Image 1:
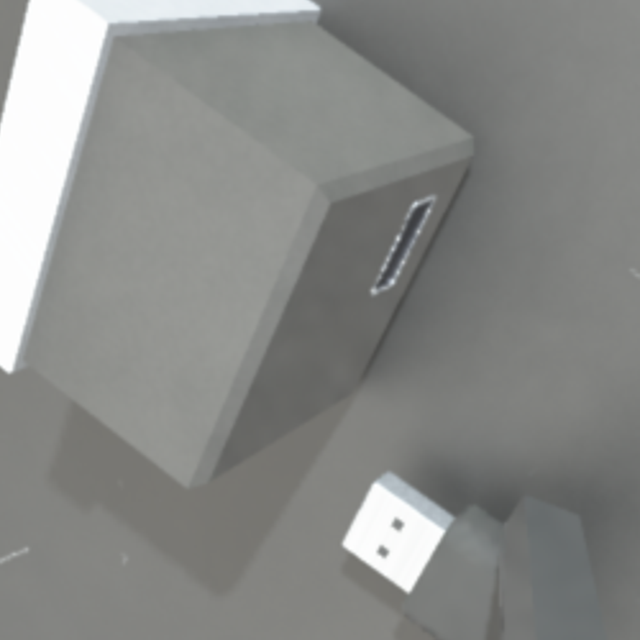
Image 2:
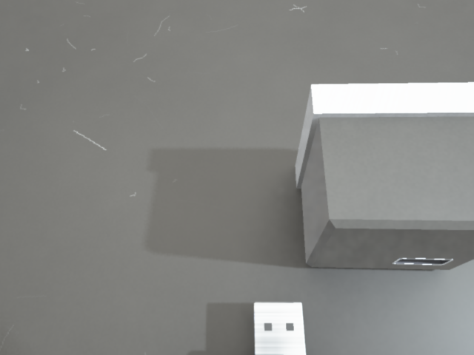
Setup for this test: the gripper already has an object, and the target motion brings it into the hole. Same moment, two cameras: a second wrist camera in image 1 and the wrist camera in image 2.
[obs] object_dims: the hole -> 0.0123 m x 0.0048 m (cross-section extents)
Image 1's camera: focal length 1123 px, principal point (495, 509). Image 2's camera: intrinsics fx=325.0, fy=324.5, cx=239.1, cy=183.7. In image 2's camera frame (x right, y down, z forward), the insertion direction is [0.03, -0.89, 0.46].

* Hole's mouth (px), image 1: (402, 246)
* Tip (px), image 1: (364, 507)
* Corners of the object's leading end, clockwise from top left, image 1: (373, 482), (388, 469), (357, 531), (341, 544)
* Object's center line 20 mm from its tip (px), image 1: (481, 591)
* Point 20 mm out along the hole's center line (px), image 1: (537, 344)
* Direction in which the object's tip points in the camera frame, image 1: [-0.81, -0.57, 0.11]
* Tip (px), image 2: (277, 303)
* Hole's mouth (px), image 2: (421, 261)
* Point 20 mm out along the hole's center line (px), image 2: (441, 348)
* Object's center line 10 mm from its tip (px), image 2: (279, 346)
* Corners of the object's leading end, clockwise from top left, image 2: (253, 302), (301, 301), (299, 304), (253, 304)
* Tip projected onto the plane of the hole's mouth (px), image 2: (276, 261)
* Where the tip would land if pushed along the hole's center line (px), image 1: (304, 461)

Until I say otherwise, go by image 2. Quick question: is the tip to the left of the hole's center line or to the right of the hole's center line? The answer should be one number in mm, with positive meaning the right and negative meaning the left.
-36.6

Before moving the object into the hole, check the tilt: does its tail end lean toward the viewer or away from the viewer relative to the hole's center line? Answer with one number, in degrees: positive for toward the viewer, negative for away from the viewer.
-1

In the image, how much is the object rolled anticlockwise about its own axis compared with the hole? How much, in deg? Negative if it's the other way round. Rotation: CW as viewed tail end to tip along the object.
0
